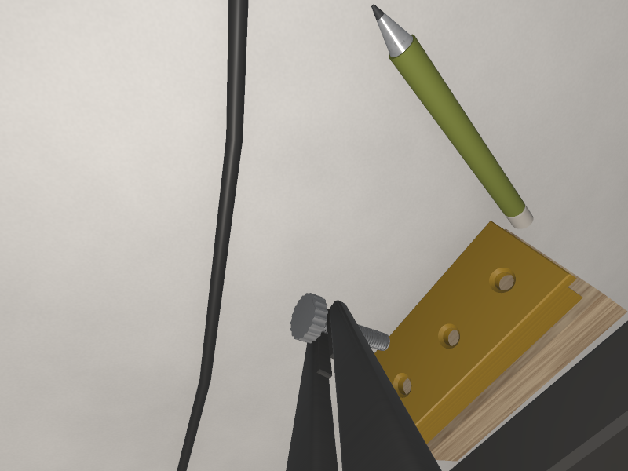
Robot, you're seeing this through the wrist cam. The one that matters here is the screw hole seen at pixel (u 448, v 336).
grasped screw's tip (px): [384, 342]
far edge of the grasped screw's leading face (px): [379, 340]
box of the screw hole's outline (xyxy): [441, 327, 456, 345]
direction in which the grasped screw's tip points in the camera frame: [0.83, 0.37, 0.41]
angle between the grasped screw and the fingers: 77°
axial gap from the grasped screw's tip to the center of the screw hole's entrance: 20 mm
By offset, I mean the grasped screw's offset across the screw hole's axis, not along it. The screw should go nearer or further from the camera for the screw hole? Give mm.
Nearer, 9 mm.
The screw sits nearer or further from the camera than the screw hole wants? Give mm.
Further, 9 mm.
